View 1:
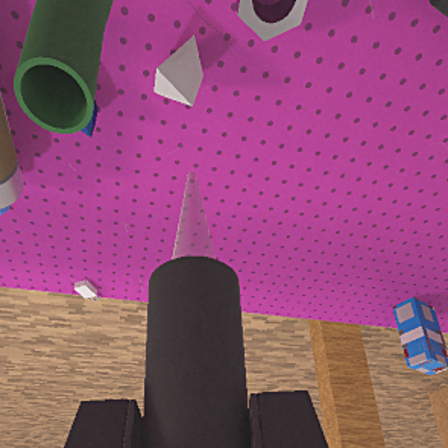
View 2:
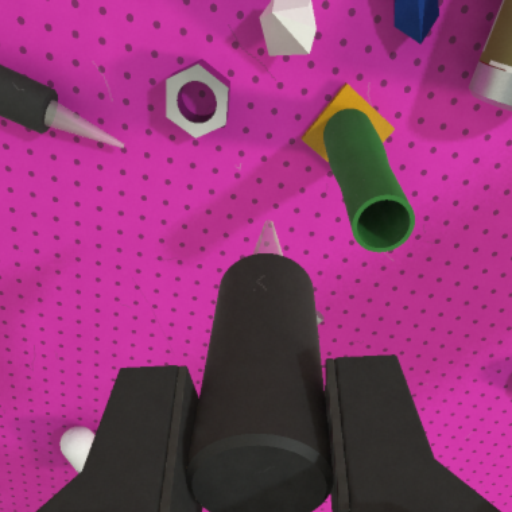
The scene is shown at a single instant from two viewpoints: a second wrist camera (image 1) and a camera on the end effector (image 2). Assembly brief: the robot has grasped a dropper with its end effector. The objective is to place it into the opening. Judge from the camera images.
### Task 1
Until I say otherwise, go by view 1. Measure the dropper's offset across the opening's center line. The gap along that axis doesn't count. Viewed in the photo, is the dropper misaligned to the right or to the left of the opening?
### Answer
Right

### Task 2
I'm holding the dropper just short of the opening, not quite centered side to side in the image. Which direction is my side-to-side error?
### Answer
Rightward.

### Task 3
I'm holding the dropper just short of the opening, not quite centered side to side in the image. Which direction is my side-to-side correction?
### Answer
Leftward.
